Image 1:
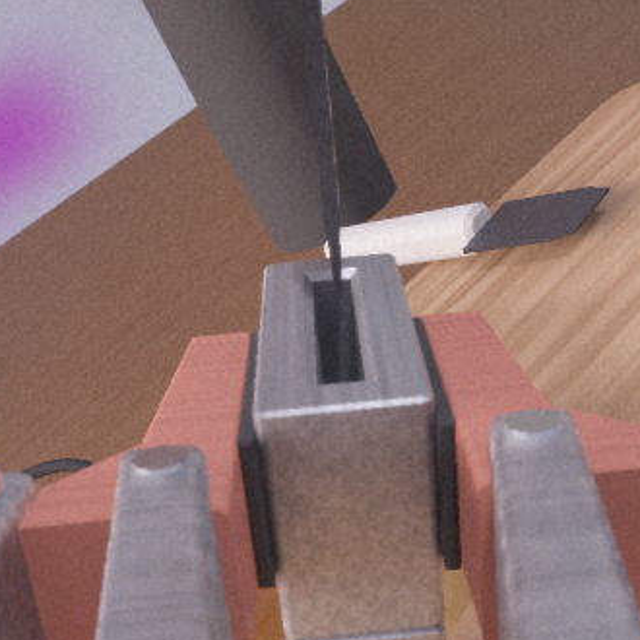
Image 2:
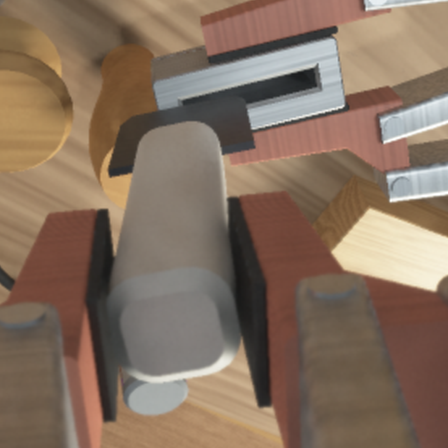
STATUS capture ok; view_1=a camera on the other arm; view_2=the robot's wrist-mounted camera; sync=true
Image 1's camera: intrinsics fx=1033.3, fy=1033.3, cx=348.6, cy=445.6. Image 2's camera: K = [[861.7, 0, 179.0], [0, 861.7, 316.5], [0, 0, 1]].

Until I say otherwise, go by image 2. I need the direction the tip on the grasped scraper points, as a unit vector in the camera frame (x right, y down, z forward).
[0.02, -0.46, 0.89]
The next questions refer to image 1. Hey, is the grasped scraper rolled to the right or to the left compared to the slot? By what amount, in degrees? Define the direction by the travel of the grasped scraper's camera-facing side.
1 deg left
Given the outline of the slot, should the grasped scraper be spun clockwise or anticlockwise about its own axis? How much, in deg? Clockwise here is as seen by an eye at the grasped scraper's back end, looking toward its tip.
1 deg anticlockwise
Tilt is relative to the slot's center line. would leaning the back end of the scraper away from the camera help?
no
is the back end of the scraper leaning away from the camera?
yes
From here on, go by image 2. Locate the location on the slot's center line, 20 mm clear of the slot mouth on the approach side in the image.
[261, 114]
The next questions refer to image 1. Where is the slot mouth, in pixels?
[335, 319]
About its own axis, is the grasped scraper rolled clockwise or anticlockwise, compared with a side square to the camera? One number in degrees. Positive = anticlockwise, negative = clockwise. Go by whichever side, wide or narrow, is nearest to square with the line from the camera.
-1
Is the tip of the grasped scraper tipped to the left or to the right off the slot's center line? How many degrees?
0 deg
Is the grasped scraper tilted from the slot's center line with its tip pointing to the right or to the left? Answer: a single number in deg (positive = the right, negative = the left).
0
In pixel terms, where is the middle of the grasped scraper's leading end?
[338, 264]
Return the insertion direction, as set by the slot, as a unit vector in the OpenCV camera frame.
[0.08, 0.88, 0.47]
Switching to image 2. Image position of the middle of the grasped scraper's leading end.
[183, 107]
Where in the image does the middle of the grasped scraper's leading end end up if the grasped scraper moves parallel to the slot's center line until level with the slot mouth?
[183, 106]
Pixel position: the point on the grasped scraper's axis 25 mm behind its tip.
[182, 137]
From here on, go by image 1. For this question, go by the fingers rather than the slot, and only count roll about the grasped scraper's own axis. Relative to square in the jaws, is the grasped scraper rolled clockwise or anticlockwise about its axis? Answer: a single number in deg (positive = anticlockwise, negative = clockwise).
7
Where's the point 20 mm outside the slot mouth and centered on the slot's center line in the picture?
[316, 126]
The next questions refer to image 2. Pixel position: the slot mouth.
[249, 94]
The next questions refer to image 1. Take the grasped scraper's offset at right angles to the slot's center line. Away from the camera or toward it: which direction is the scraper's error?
Away from the camera.
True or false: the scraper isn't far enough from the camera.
False
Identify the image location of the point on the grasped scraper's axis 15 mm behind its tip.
[325, 134]
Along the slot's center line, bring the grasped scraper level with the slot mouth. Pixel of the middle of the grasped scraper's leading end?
[338, 271]
